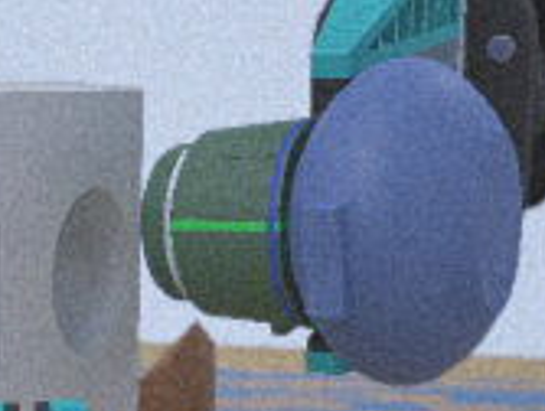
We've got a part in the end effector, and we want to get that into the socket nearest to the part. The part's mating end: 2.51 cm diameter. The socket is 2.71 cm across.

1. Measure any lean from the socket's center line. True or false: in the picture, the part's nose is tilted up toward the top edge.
False
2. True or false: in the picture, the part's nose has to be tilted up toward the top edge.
True
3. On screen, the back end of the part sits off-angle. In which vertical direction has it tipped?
Up
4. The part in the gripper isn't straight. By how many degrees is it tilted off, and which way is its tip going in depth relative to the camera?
5°, tip away from the camera
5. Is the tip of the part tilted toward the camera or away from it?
away
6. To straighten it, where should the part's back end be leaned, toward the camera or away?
It should be leaned away from the camera.
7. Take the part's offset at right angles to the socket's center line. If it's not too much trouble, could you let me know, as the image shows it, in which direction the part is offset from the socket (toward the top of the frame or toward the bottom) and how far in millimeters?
Toward the top of the frame, 9 mm
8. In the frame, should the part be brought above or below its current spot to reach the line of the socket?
Below
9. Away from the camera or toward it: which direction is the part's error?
Away from the camera.
